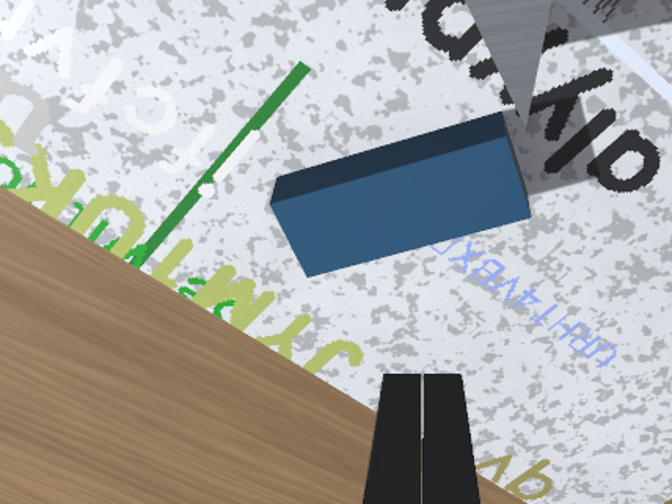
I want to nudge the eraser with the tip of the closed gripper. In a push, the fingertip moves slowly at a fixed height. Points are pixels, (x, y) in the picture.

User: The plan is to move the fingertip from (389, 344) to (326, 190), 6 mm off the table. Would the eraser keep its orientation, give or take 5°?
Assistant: No
